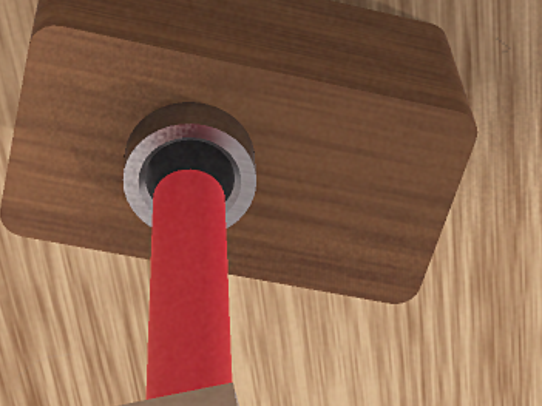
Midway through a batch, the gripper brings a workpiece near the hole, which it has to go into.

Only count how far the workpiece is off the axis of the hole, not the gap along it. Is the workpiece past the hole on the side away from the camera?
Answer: No
